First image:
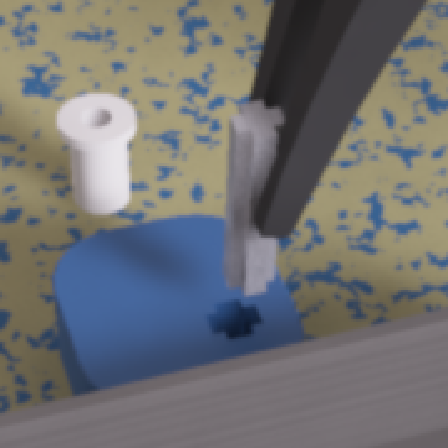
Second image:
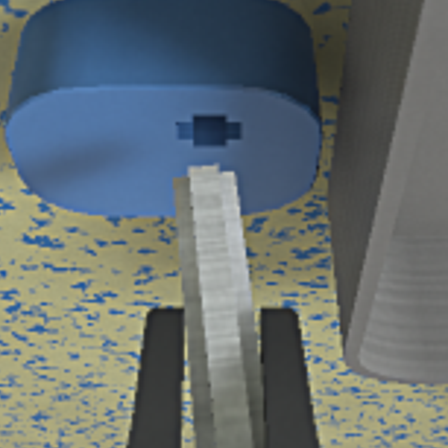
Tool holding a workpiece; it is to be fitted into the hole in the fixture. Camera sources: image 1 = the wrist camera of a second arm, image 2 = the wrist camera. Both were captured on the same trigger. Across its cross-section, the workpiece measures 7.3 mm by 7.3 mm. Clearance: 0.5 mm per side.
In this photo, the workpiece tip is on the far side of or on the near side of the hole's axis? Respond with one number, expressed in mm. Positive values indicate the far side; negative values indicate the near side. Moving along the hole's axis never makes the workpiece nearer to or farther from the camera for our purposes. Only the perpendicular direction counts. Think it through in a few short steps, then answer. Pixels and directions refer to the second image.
The second image: leading end at x=203, y=181, hole at x=209, y=131
The first image: leading end at x=248, y=276, hole at x=234, y=319
Let g be the gap along the axis, d the offset away from the second image's camera, and s the offset to the right in the second image
s ≈ -0.7 mm
In the second image it looks 5.7 mm out along the axis: 0.87 g + 0.48 d = 5.7
In the first image it looks 2.2 mm across the axis (right is positive): -0.96 d + 0.27 s = 2.2
Solving: g = 7.9 mm, d = -2.5 mm
=> -2.5

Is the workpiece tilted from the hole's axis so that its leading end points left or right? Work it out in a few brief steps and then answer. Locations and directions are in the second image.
Leading end at x=203, y=181
20 mm back along its center line: x=224, y=365
If it were straight, that would be at x=203, y=367
The difference has a component of 21.4 px right
At about 9.86 px/mm, that's 21.4 / 9.86 = 2.2 mm
Its rear end leans asin(2.2 / 20) = 6° that way, so its leading end points left
=> left

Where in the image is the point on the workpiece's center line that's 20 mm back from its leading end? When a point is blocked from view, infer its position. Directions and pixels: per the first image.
x=254, y=186

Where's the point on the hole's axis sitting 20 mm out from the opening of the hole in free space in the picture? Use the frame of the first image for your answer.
x=233, y=223

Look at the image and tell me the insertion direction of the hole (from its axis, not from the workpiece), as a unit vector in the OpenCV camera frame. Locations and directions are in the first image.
[-0.02, 0.70, 0.71]

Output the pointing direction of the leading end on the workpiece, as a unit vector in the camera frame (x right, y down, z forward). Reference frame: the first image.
[-0.06, 0.62, 0.78]

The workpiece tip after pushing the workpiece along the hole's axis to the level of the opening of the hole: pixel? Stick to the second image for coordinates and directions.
x=203, y=121

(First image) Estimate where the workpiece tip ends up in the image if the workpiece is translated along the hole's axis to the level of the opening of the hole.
x=248, y=313

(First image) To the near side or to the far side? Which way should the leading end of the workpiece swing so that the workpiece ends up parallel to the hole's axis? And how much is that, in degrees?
6 degrees to the near side

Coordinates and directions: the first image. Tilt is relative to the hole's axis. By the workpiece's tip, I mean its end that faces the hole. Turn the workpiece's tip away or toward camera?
toward
